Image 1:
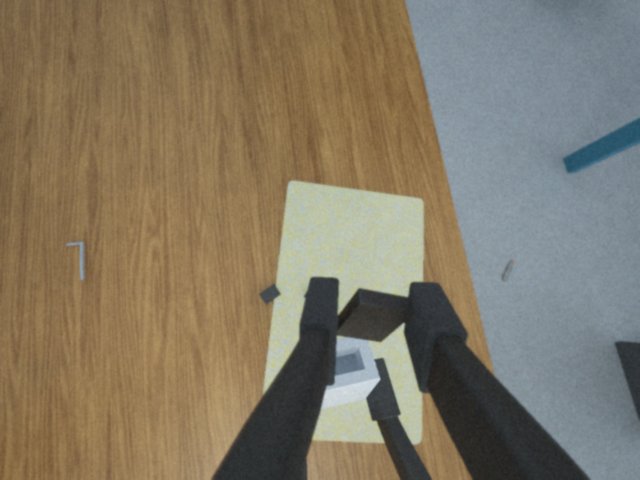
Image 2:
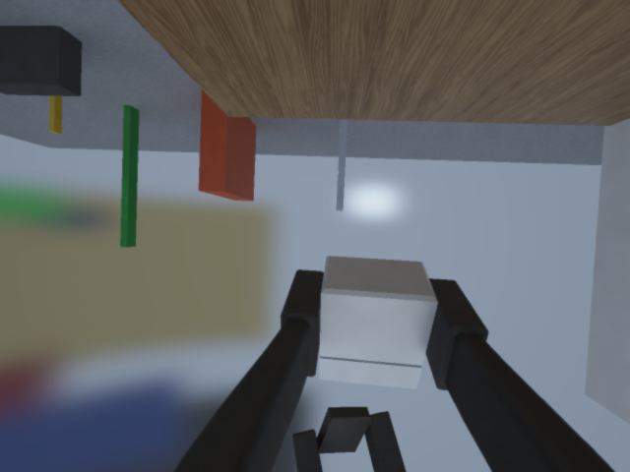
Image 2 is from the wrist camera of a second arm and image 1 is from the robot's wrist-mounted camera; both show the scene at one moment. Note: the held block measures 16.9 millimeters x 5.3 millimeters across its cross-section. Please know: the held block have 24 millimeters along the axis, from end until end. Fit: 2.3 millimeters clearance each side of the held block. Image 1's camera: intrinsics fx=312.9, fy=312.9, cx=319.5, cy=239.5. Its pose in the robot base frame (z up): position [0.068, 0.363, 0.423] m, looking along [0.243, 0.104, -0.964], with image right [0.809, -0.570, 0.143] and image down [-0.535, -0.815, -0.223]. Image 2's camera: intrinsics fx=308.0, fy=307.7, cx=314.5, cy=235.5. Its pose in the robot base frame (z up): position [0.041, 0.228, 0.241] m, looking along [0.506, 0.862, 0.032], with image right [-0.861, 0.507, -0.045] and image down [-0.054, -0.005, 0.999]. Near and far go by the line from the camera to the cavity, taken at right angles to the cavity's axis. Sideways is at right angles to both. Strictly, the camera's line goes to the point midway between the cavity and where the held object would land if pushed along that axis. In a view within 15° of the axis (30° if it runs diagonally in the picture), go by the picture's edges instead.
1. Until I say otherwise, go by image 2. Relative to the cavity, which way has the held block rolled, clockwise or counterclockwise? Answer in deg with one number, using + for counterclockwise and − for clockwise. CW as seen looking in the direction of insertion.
-15
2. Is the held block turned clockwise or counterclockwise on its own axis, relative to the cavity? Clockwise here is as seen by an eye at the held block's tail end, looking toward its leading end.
Clockwise
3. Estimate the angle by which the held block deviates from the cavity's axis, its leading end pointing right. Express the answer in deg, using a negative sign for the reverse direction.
12
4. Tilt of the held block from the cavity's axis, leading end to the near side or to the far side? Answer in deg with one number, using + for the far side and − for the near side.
4
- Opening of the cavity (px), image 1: (337, 362)
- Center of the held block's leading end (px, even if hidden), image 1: (356, 332)
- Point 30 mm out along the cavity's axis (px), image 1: (346, 335)
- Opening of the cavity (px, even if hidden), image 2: (365, 360)
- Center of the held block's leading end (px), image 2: (350, 412)
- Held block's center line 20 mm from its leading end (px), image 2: (337, 441)
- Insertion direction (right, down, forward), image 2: [0.01, -0.89, -0.46]
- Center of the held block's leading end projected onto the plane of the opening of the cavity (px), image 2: (355, 358)
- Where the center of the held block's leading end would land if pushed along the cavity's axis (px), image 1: (345, 360)
